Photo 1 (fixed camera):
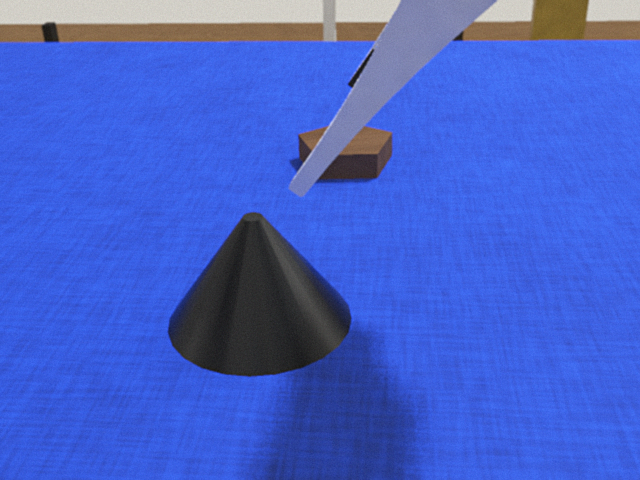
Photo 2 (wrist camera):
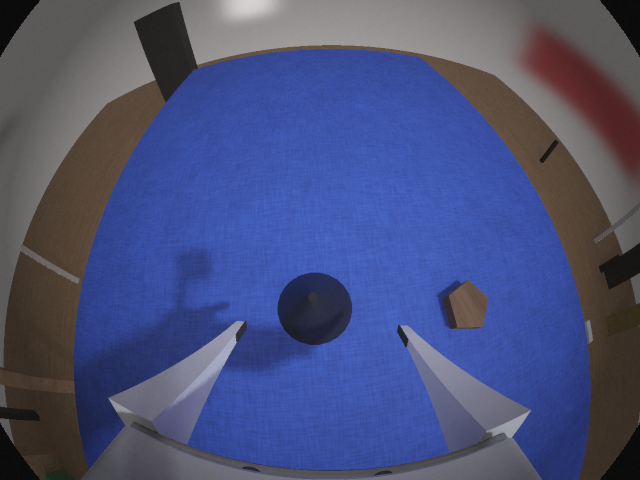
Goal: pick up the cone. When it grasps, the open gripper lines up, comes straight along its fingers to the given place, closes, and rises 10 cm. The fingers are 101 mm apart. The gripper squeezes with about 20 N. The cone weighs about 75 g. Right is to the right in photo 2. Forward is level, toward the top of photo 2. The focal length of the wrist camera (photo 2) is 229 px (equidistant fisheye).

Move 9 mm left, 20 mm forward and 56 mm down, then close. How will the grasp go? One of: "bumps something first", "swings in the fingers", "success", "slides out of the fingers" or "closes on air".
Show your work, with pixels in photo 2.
Open fingertips: (257, 309) and (367, 313)
Their height above the table: 27 mm
Way in: clear.
The fingers overlap it by 9 mm from their tips.
They meet a corner or a slope.
That's too steep for friction to hold.
Answer: slides out of the fingers

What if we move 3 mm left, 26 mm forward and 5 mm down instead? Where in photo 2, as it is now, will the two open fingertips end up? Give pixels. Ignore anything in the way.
(248, 289) and (388, 293)

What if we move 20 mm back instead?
(245, 353) and (399, 357)

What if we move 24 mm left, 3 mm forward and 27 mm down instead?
(230, 322) and (356, 329)

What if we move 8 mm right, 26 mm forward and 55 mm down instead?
(275, 303) and (385, 305)
